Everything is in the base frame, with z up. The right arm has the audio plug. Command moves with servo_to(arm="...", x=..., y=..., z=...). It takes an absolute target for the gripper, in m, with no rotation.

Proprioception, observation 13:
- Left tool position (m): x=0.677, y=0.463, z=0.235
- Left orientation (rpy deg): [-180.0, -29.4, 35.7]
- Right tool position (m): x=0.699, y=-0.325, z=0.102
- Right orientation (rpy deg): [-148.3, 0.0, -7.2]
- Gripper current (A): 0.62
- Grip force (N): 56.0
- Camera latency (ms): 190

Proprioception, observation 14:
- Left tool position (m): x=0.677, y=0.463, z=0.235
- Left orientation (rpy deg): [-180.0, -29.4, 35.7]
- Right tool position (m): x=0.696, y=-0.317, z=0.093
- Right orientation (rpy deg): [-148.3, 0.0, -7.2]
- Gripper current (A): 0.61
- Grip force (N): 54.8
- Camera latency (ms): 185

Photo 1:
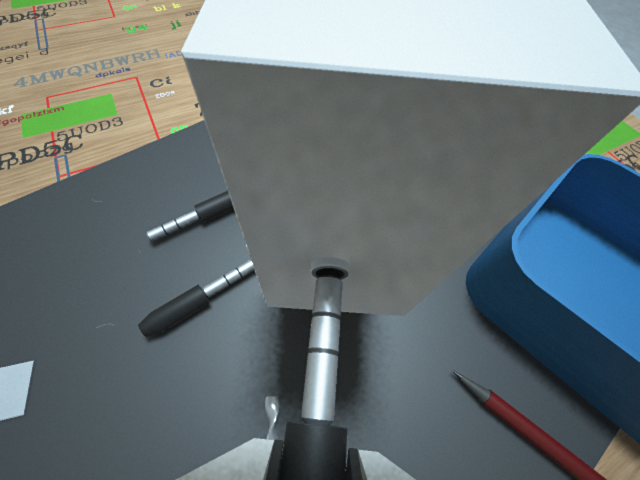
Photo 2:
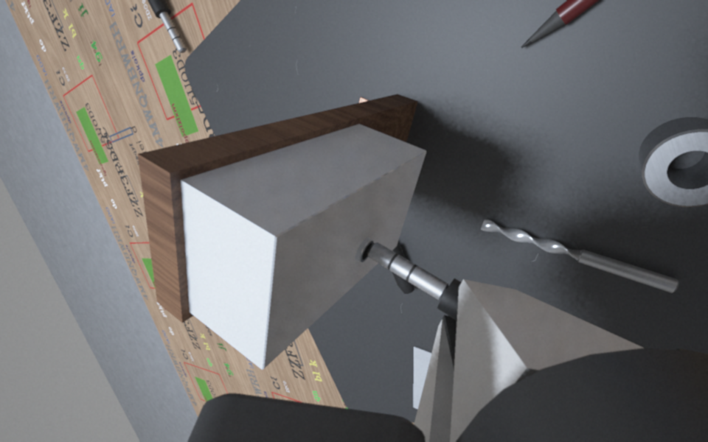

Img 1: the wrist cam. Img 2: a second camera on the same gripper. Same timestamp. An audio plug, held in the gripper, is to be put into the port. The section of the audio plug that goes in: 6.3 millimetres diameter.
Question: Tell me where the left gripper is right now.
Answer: x=0.677, y=0.463, z=0.235
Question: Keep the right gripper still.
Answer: servo_to(arm="right", x=0.696, y=-0.317, z=0.093)
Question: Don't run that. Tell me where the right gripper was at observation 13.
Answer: x=0.699, y=-0.325, z=0.102
